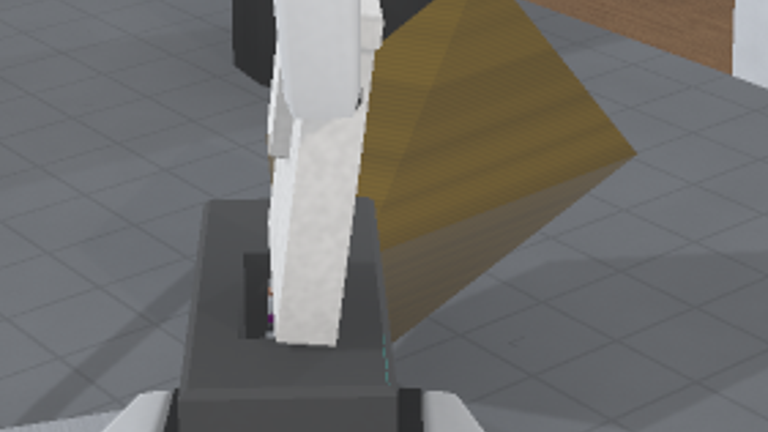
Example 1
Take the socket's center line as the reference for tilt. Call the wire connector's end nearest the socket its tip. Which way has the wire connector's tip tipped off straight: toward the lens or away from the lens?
Away from the lens, by 9°.
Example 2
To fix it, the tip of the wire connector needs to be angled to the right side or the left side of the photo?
It needs to be angled to the right side.
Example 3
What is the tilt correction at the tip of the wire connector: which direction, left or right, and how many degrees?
Right, 7°
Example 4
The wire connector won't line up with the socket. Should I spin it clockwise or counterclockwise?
Spin it 3° clockwise.
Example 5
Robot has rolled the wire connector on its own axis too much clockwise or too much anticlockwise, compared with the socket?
anticlockwise
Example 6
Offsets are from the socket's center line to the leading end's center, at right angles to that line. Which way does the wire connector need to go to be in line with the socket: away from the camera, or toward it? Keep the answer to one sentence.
It needs to go away from the camera.
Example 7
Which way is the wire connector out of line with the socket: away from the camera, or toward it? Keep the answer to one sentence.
It is out of line toward the camera.
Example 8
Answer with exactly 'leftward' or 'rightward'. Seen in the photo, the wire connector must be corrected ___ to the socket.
leftward
